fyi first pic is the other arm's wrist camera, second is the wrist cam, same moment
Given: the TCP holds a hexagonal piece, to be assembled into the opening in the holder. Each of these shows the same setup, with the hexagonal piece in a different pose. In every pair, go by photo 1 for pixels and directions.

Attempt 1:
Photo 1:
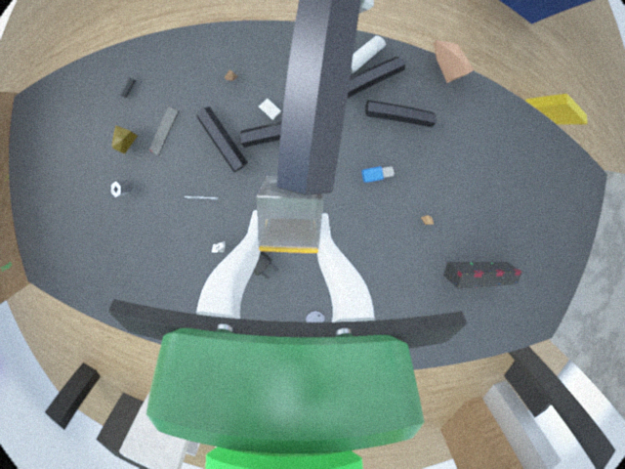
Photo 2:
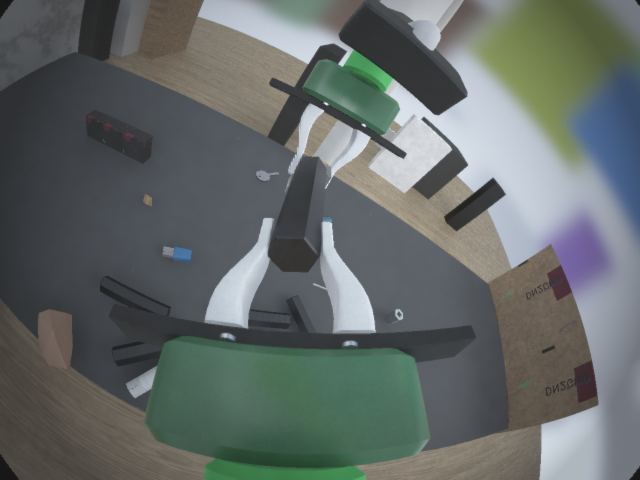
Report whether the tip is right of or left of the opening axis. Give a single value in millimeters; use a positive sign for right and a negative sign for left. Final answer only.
5.1
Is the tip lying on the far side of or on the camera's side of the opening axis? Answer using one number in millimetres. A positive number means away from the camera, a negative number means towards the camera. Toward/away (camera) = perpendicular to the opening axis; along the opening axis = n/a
-15.6
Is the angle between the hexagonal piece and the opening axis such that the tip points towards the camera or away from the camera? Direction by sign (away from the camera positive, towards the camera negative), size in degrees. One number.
0

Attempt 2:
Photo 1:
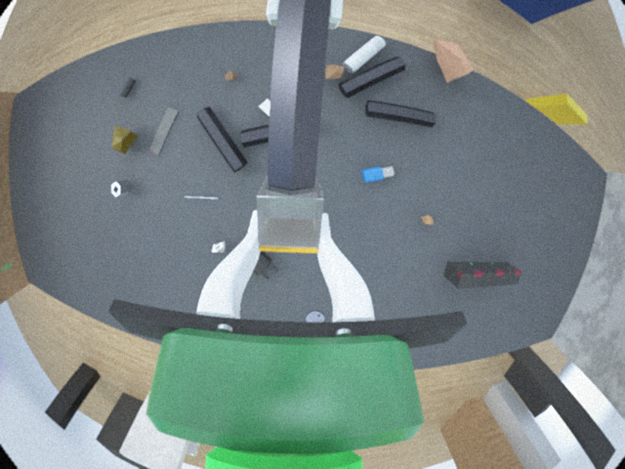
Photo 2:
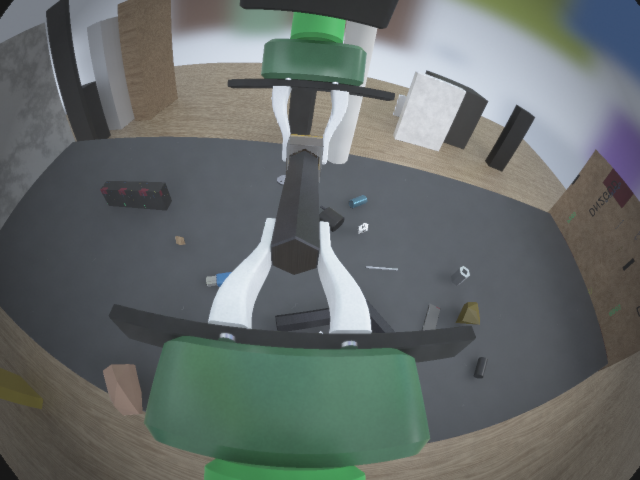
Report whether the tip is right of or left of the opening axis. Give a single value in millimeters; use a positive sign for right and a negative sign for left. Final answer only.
0.0
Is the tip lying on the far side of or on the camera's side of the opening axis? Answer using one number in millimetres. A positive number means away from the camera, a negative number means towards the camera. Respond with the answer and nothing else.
0.0
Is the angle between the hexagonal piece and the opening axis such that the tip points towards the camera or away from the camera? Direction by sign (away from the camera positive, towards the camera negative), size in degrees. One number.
0

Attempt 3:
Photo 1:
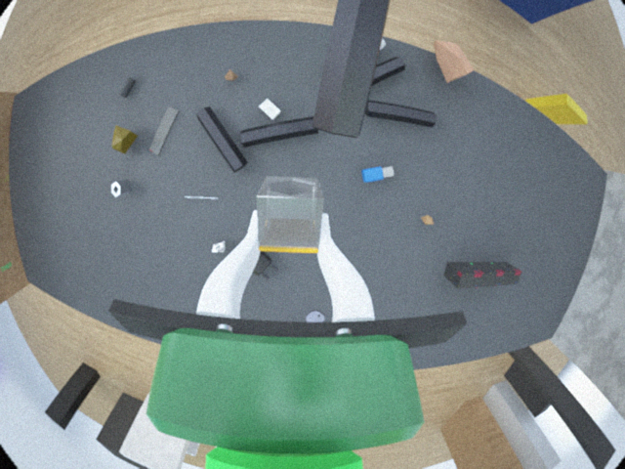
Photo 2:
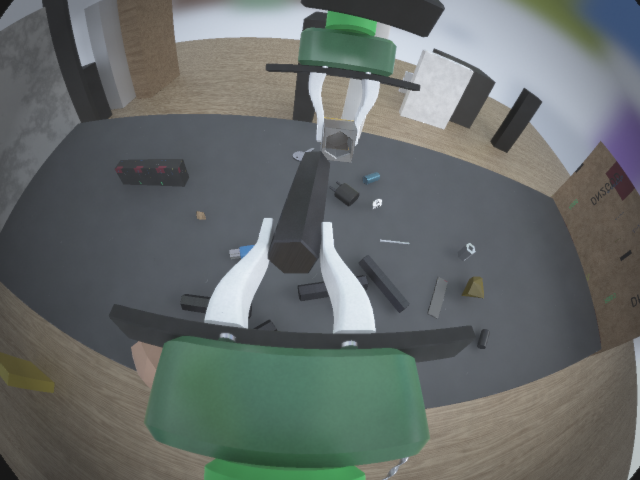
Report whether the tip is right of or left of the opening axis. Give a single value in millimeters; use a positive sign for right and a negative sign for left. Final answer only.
17.8
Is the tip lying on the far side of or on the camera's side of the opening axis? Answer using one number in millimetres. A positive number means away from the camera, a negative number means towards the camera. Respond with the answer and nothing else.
6.4
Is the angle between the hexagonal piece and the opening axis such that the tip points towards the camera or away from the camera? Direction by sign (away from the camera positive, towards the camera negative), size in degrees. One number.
5

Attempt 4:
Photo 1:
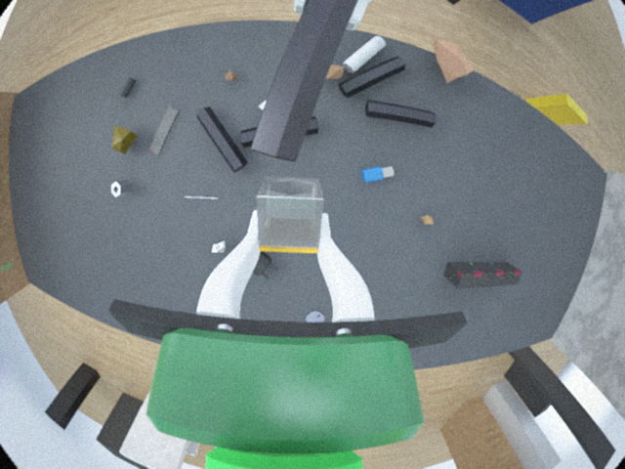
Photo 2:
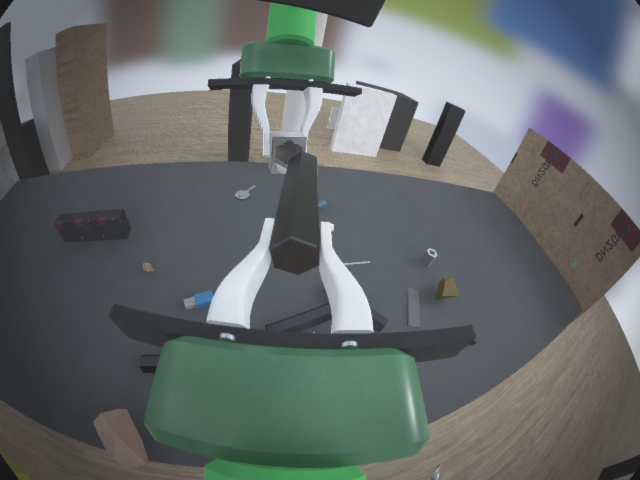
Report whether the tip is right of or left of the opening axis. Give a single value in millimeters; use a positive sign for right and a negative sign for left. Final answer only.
-8.7
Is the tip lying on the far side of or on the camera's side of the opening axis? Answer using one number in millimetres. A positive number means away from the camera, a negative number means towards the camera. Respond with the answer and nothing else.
3.8
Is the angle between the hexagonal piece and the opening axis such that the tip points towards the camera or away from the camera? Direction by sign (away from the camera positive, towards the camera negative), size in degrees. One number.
-6

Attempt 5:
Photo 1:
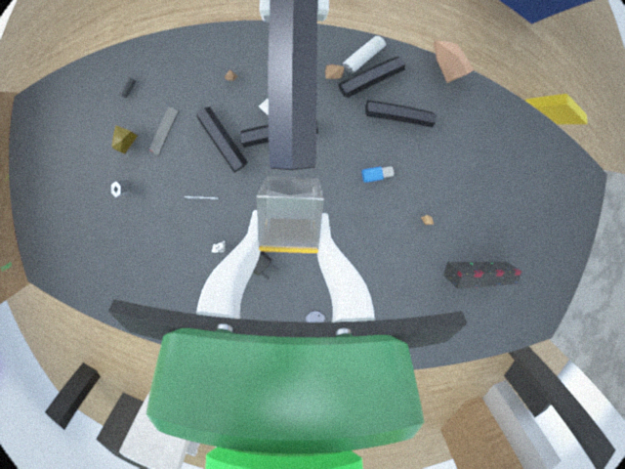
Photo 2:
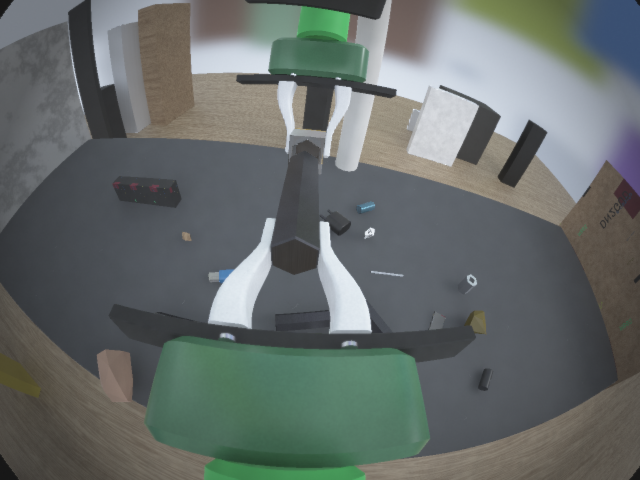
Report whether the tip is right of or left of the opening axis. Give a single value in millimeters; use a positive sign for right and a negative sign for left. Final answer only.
0.4
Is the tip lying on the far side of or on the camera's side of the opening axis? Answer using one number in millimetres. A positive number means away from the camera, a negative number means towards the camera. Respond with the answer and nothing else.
4.7
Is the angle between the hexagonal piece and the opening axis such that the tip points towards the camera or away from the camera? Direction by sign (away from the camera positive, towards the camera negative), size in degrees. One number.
-3

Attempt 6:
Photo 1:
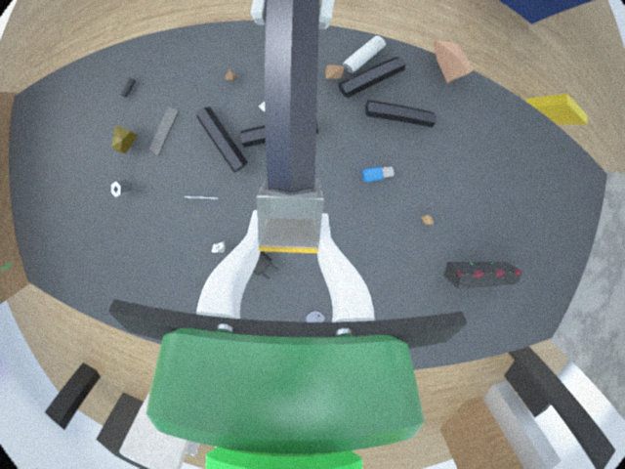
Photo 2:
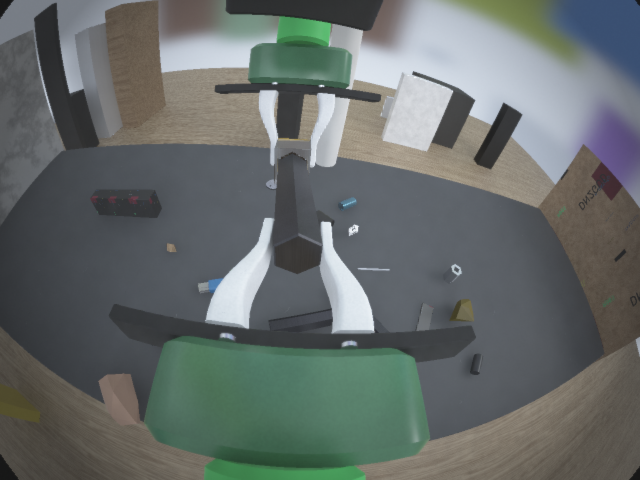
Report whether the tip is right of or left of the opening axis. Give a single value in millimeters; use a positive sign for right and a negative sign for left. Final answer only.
0.0
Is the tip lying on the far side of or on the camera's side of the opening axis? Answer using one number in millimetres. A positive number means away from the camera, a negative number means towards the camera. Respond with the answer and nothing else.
-0.1
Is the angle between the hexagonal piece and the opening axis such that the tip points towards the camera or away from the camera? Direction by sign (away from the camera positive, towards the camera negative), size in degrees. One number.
1
